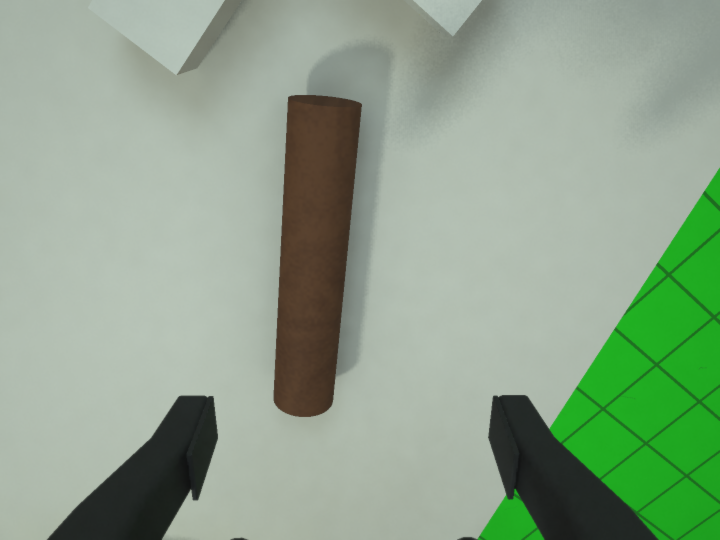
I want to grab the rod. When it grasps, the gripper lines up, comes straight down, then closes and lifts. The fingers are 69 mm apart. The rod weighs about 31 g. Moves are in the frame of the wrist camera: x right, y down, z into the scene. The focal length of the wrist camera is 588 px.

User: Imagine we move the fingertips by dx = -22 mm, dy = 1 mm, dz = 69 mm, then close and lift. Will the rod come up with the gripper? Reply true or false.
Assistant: false

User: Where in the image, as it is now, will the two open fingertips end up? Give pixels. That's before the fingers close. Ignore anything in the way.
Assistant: [202, 373] and [389, 373]

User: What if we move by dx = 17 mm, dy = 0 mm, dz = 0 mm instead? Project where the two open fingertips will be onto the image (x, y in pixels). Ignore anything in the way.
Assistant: [283, 415] and [557, 415]

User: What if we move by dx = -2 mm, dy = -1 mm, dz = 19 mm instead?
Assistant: [224, 397] and [467, 397]

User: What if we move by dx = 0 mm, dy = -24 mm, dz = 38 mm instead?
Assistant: [245, 310] and [463, 310]
